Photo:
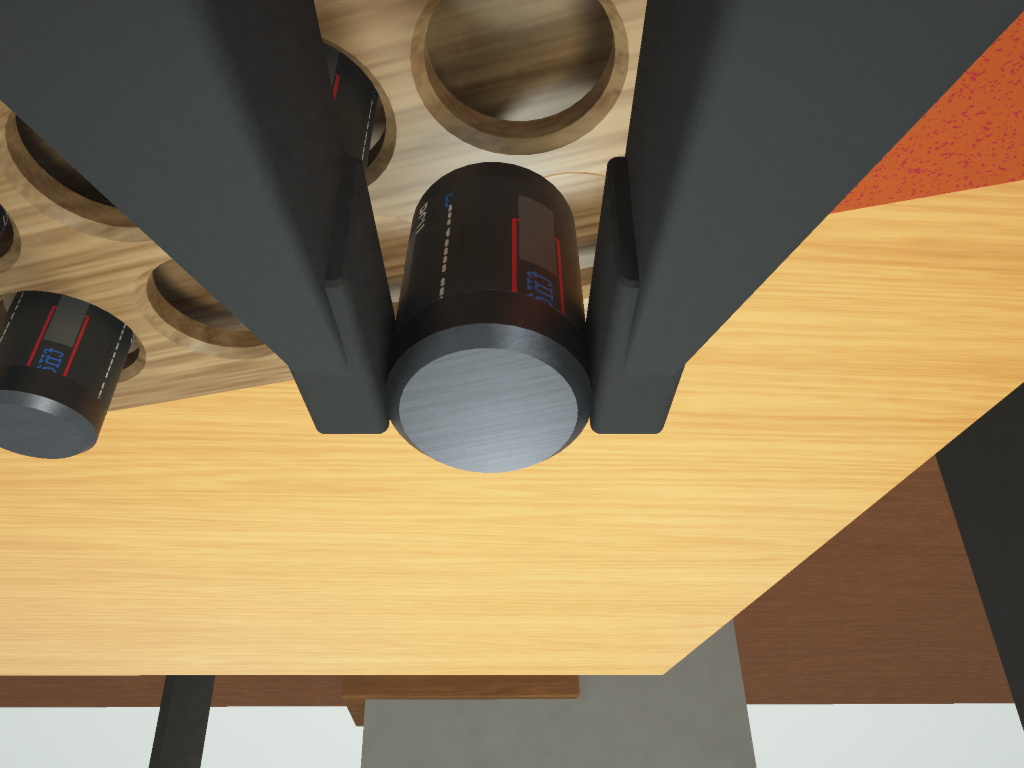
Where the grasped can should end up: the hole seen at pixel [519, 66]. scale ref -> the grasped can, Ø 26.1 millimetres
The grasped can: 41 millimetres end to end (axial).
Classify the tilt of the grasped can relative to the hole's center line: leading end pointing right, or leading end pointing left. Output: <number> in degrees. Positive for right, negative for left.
0.0
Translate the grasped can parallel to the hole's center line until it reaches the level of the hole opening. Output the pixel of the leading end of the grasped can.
[495, 146]
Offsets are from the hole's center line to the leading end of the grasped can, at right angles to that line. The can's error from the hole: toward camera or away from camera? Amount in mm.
Away from camera, 15.6 mm.
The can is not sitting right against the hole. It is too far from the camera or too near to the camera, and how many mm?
Too far from the camera, by 15.6 mm.
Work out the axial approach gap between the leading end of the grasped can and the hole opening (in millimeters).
20.9 mm
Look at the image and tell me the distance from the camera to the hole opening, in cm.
13.8 cm
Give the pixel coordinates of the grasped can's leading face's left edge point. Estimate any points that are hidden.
[425, 229]
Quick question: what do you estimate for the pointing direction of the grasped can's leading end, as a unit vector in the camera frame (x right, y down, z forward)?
[0.00, -0.70, 0.72]
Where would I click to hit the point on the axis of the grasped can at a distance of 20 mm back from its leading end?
[491, 307]
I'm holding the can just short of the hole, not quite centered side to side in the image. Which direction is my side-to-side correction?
Rightward.
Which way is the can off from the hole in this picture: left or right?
left
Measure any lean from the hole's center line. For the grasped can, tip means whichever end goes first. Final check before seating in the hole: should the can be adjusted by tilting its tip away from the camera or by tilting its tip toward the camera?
It should be adjusted by tilting its tip 10.6° toward the camera.
